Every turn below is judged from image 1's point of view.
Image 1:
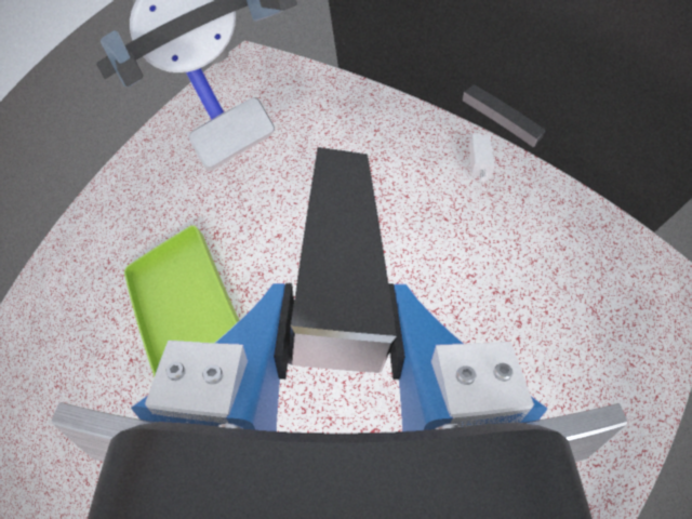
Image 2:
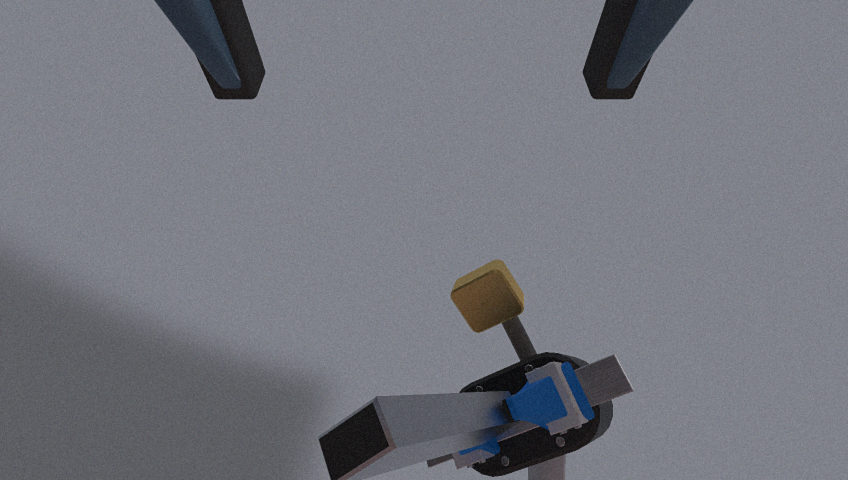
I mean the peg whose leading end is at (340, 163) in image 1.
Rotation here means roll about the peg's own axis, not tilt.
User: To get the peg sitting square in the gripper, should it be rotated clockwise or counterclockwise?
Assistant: Counterclockwise
